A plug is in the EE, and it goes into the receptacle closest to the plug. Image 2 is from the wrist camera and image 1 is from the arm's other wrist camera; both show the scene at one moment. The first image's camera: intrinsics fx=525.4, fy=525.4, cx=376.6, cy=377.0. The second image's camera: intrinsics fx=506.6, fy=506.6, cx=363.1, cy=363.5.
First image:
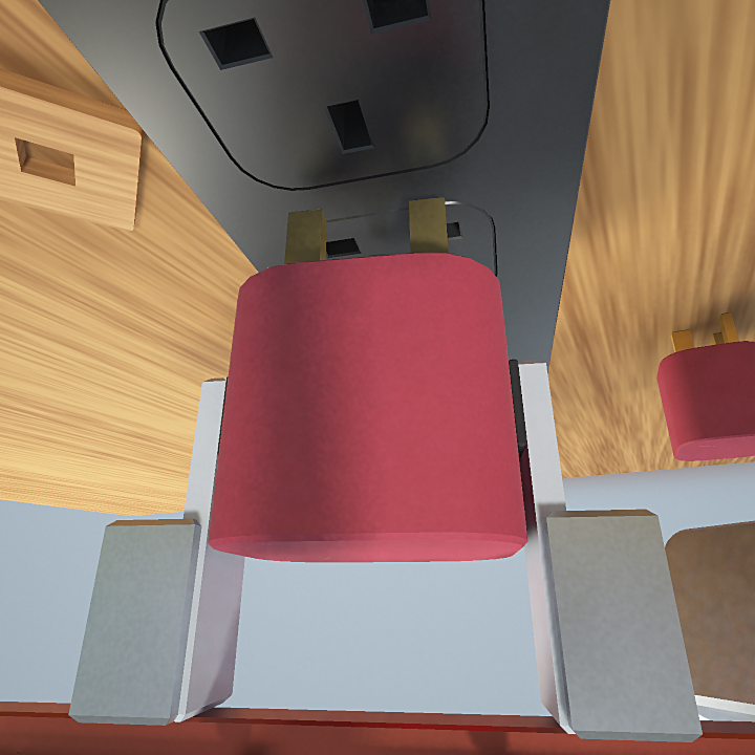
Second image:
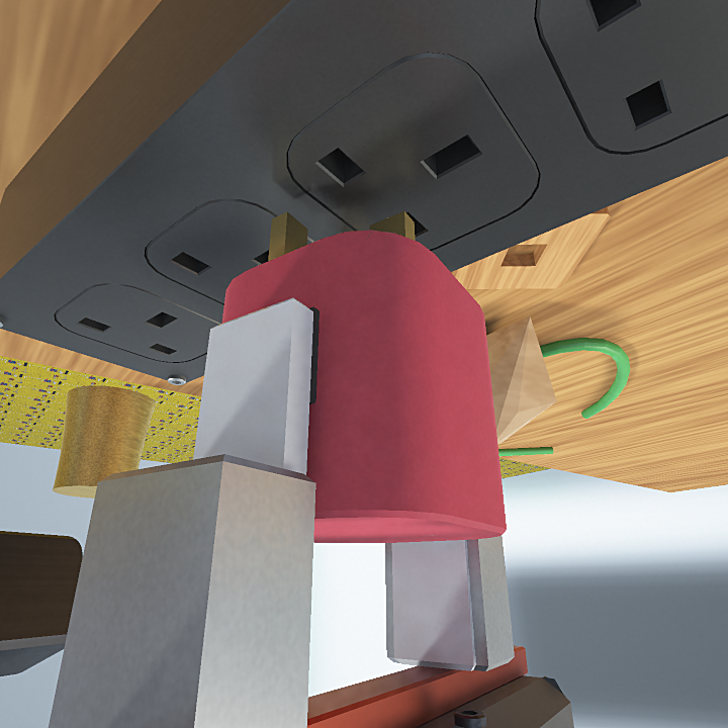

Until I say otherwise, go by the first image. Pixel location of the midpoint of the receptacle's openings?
[399, 265]
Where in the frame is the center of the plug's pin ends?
[374, 242]
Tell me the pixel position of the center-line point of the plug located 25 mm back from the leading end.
[373, 356]
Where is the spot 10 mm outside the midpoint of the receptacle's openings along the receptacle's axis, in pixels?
[400, 304]
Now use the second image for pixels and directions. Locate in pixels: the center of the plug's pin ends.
[360, 234]
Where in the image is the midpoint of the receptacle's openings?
[416, 177]
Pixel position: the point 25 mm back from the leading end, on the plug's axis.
[359, 344]
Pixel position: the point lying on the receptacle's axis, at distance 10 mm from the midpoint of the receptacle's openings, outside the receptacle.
[419, 219]
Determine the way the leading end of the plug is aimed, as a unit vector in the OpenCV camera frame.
[0.00, -0.92, 0.39]
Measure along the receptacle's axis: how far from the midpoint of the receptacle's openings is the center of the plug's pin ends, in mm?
4 mm
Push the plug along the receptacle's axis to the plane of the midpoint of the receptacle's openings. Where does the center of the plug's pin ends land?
[359, 218]
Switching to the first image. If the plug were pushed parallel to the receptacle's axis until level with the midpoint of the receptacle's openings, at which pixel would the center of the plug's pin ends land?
[374, 224]
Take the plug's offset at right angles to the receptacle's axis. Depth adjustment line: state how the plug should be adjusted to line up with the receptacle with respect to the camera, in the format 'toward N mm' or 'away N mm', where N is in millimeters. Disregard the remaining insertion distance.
away 15 mm
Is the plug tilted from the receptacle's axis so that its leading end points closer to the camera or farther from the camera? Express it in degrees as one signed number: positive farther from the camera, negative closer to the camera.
1.4
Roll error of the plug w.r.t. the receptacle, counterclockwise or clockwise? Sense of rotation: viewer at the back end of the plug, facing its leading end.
clockwise
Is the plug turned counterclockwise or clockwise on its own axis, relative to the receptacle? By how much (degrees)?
5.6° clockwise
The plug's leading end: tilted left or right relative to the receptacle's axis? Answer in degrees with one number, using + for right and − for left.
0.3
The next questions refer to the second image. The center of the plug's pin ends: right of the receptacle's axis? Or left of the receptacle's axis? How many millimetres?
12 mm left
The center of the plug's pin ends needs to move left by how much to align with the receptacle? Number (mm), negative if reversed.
-12
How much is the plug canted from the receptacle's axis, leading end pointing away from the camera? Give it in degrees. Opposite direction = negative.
-0.8
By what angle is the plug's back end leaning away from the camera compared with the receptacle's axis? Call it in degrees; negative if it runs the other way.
0.8
